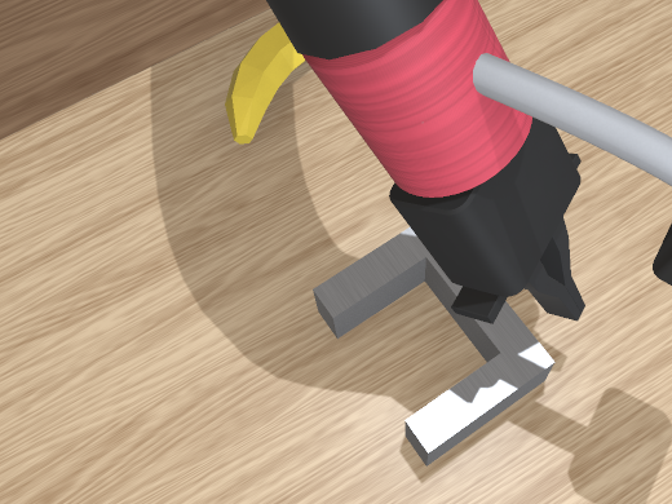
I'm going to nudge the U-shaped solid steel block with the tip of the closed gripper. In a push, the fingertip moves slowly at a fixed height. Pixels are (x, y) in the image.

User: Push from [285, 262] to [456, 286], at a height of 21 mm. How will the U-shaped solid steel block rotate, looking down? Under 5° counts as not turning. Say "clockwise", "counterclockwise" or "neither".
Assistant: clockwise
